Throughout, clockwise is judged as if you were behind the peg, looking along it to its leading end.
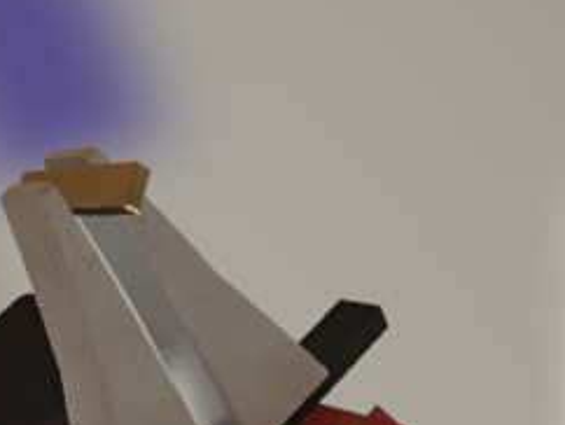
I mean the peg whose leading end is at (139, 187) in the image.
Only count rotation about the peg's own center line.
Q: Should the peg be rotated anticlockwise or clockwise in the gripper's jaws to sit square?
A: Anticlockwise
